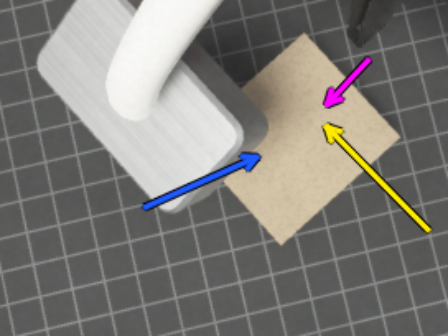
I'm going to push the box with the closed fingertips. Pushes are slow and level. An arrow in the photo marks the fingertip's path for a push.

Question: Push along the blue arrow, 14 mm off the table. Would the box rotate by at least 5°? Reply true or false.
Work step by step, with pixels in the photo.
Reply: The push goes from [145, 207] to [257, 157].
In the photo, it goes mostly right.
The center of mass is at [292, 142].
The push's line passes through the center of mass.
Pushing right, through the center of mass, slides it with almost no turn.
Answer: false
